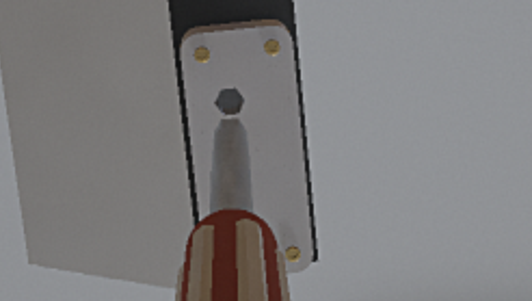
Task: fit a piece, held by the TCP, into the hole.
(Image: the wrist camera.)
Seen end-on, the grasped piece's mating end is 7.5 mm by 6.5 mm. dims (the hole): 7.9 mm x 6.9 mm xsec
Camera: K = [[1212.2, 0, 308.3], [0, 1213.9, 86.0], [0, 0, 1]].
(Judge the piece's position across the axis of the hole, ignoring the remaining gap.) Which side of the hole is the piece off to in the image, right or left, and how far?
Left, 1.1 mm

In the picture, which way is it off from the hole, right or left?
left

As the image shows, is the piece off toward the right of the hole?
No

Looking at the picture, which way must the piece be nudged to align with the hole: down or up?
Down

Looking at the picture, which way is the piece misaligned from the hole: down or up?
Up
